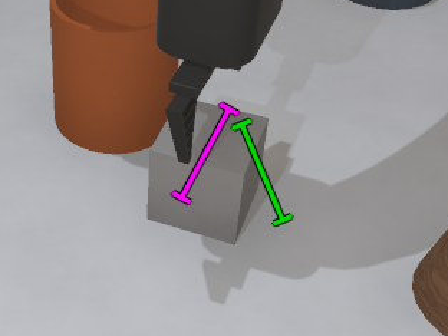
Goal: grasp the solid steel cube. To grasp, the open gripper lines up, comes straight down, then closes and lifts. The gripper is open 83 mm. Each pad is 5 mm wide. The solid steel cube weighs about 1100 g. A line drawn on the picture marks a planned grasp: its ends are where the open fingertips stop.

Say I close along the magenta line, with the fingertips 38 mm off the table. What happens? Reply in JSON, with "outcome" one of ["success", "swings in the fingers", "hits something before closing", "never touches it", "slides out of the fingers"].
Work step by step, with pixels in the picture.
Open fingertips: [181, 197] and [229, 109]
Way in: clear.
The fingers overlap it by 13 mm from their tips.
Width at the pads: 51 mm
Once gripped, the pads press on it head-on.
Weight: about 1100 g
Center of mass: [207, 169], 2 mm horizontally from the middle of where it's gripped
The pads can hold that.
Answer: {"outcome": "success"}
